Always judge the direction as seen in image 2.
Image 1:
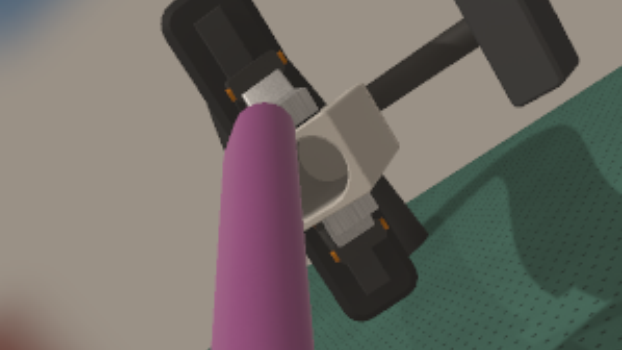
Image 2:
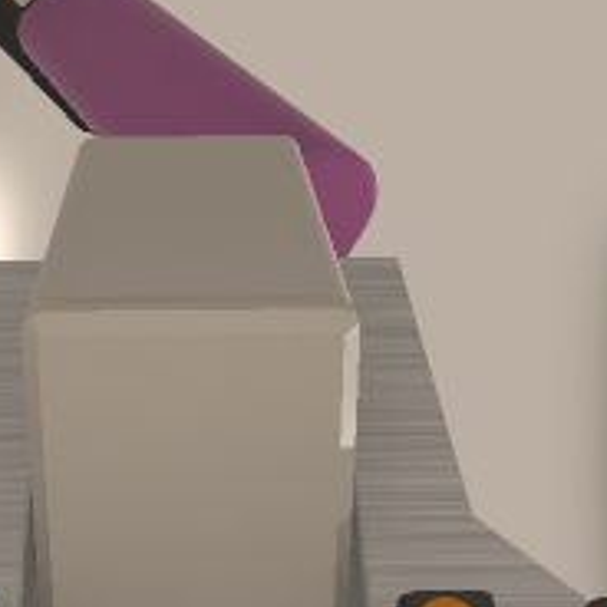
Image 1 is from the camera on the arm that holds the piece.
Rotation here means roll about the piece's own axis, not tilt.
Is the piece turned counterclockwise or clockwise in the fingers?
Counterclockwise

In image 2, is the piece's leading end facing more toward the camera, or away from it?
Toward

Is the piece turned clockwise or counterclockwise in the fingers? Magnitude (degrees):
Counterclockwise, 20°

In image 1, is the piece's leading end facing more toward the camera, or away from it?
Away
